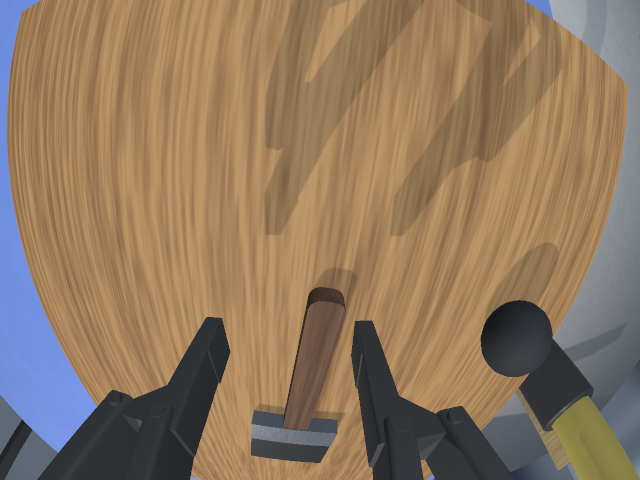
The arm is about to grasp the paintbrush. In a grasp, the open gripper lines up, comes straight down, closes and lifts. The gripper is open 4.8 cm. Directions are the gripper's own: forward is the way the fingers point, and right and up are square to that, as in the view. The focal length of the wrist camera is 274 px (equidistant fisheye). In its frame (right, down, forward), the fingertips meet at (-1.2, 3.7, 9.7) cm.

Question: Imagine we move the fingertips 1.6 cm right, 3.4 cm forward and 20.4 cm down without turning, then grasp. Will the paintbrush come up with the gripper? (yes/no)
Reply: no

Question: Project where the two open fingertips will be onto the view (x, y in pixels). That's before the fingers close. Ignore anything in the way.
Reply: (297, 458) and (346, 457)

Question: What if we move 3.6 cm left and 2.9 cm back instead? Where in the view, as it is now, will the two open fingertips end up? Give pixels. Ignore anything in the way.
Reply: (115, 376) and (240, 400)

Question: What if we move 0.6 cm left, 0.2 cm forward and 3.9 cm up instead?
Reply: (194, 241) and (342, 241)
